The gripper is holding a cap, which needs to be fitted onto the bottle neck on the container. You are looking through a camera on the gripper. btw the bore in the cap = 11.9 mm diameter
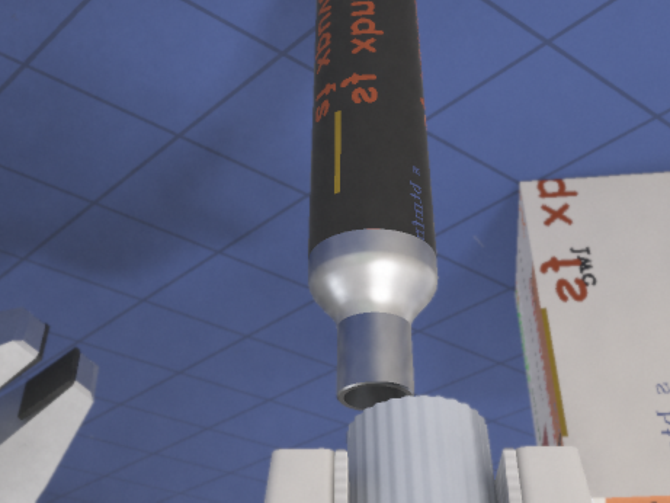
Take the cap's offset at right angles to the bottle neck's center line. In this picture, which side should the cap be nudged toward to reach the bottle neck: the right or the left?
It should be nudged toward the left.
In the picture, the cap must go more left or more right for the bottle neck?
More left
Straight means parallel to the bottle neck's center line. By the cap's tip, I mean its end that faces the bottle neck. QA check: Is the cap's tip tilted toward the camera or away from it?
The tip is tilted 9° away from the camera.
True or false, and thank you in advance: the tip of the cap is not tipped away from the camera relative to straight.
False
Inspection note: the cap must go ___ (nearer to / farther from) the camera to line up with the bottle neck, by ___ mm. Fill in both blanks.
Farther from, 1 mm
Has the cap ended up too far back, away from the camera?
No
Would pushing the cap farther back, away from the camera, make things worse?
No
